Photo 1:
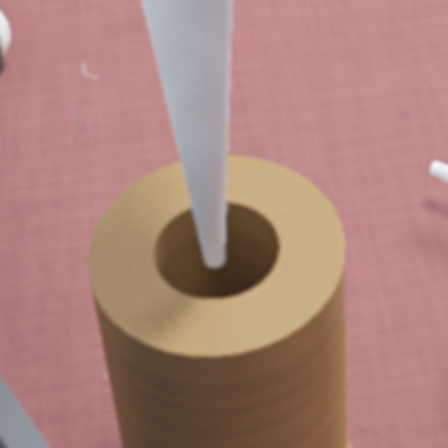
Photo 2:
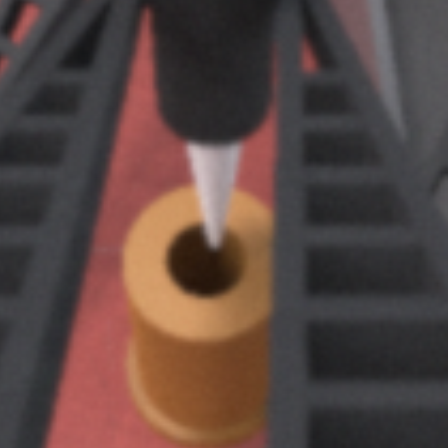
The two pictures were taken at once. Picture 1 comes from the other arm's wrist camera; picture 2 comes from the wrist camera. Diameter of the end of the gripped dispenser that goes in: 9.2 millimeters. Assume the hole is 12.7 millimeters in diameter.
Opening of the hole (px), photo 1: [217, 249]
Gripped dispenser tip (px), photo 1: [214, 259]
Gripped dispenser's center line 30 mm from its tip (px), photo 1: [191, 33]
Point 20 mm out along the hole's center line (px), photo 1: [203, 107]
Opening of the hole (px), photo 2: [206, 259]
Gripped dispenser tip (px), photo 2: [215, 241]
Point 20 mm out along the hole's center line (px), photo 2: [204, 204]
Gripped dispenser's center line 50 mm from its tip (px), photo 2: [214, 79]
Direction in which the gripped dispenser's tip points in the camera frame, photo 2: [-0.04, 0.57, 0.82]
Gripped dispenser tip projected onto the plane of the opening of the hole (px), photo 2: [215, 245]
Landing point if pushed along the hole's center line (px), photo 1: [215, 270]
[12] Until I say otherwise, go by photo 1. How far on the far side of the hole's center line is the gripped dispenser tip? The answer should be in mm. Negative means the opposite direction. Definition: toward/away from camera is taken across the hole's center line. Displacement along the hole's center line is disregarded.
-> -2.7
